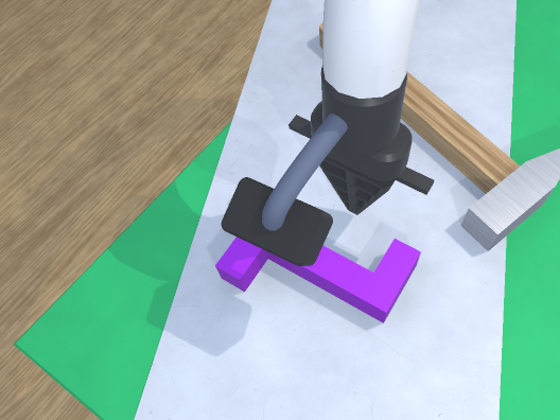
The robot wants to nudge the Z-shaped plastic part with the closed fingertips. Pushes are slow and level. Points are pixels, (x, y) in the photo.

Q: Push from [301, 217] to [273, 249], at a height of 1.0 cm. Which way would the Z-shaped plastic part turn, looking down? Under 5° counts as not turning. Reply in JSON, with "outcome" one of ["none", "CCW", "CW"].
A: {"outcome": "CCW"}
